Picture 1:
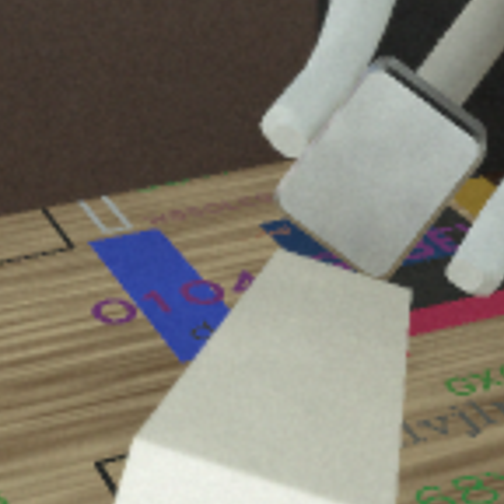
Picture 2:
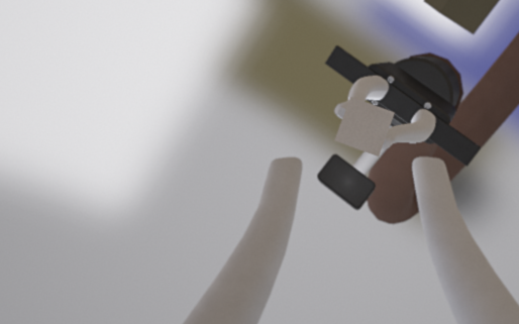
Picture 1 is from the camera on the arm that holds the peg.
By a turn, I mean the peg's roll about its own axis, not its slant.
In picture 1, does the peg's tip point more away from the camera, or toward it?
Away

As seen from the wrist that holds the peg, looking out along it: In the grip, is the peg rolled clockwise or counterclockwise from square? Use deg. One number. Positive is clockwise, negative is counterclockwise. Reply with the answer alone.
17

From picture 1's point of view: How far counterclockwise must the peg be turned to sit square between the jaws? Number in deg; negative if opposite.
17

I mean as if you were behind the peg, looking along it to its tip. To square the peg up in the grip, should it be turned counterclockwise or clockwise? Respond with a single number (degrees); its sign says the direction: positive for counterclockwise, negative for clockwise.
17

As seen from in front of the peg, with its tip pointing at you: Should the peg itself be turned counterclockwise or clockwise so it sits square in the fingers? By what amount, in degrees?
Clockwise, 17°
